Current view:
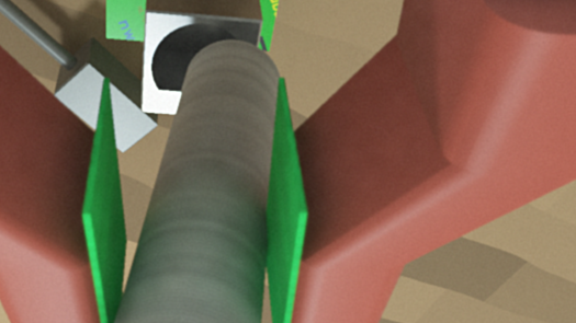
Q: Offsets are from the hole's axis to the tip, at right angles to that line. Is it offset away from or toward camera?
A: Away
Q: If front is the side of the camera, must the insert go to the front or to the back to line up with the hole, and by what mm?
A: To the front, 1.4 mm.
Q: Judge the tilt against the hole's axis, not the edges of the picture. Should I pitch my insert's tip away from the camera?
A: No.
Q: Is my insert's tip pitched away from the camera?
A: Yes.
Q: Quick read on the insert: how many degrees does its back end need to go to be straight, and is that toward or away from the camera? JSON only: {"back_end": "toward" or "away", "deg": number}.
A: {"back_end": "away", "deg": 4}
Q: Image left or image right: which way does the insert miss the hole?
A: Image right
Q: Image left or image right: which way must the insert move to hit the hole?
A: Image left
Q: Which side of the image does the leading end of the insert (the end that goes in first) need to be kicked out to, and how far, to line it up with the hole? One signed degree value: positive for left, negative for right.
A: 8°
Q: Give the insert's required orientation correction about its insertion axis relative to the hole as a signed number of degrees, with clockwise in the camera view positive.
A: 5°
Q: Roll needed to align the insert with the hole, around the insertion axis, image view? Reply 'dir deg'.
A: cw 5
